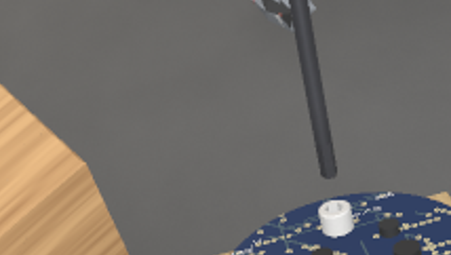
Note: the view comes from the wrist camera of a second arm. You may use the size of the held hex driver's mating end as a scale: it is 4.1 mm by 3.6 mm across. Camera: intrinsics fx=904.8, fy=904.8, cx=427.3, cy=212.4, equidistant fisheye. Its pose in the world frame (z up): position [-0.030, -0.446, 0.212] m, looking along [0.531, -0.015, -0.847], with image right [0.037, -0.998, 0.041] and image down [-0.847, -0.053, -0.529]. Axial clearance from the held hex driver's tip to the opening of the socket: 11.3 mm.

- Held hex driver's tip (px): (329, 175)
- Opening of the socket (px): (334, 207)
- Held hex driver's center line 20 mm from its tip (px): (316, 104)
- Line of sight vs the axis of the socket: 58°
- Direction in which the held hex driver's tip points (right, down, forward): [0.08, 0.77, 0.64]
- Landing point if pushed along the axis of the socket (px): (337, 214)
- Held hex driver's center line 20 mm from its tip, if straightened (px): (315, 100)
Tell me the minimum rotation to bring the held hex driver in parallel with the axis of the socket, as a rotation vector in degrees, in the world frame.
[-2, 6, 0]
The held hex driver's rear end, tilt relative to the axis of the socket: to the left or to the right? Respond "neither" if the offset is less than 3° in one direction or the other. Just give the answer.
neither
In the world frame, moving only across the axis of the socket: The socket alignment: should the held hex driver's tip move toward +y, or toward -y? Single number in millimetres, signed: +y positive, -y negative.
1.1
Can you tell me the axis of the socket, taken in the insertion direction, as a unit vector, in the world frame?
[-0.41, -0.16, -0.90]
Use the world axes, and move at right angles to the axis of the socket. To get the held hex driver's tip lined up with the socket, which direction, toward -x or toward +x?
+x
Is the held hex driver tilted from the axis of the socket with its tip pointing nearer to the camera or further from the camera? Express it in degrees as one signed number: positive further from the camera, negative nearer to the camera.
7
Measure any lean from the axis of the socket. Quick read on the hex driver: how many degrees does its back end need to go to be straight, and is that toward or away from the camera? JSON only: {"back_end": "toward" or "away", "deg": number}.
{"back_end": "away", "deg": 7}
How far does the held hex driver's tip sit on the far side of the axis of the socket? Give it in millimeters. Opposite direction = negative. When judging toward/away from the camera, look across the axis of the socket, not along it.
-3.3
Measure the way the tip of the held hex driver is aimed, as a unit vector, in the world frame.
[-0.31, -0.13, -0.94]
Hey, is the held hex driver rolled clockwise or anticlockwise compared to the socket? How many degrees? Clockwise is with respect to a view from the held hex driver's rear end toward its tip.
Unclear from this view: somewhere between 13° clockwise and 43° anticlockwise. I'd look again from closer, or from another side.
